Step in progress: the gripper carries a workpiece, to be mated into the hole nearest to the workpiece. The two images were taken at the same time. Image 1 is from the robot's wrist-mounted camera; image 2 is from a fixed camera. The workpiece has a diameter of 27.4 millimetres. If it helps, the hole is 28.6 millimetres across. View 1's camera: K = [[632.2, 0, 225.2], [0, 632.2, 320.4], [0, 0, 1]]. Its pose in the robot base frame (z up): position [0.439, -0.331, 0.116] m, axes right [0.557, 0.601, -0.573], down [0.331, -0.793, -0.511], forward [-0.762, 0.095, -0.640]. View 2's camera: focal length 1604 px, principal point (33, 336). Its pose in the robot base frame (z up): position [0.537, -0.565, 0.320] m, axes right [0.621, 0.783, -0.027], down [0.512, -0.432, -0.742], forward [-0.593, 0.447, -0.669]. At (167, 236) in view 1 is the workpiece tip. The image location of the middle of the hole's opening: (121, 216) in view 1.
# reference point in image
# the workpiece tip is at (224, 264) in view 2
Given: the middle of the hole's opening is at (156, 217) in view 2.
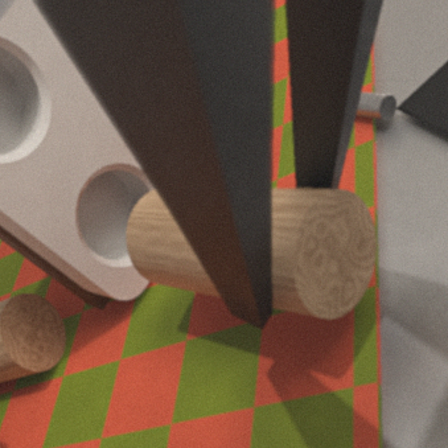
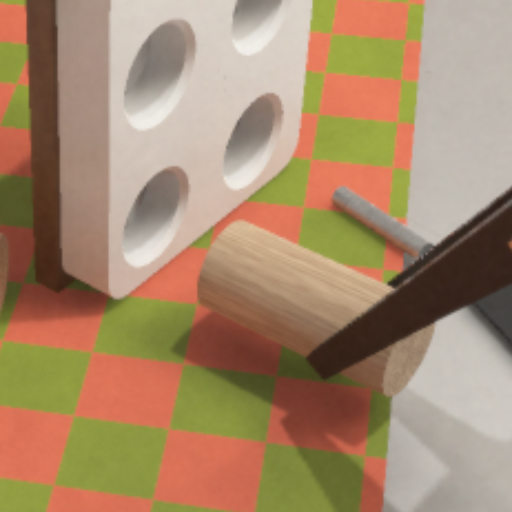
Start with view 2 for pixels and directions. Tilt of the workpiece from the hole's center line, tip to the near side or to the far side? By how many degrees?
0°
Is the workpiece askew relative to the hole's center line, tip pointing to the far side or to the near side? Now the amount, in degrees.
0°
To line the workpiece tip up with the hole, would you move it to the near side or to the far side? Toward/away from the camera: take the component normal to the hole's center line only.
Far side
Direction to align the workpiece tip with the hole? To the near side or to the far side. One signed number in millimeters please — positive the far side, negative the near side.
3.6
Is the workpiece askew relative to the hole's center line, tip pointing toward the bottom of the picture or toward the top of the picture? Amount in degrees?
Down, 1°
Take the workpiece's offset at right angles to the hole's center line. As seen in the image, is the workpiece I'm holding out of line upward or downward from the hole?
downward
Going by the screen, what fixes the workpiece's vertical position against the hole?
Bring it higher
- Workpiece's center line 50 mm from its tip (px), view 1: (299, 251)
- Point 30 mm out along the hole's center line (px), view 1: (178, 222)
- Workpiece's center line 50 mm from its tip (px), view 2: (375, 335)
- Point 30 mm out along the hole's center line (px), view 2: (238, 257)
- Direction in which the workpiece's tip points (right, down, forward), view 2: [-0.76, -0.41, 0.50]
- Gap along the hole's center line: 28.9 mm
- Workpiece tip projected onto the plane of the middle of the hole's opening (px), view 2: (145, 225)
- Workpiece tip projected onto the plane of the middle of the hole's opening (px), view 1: (113, 229)
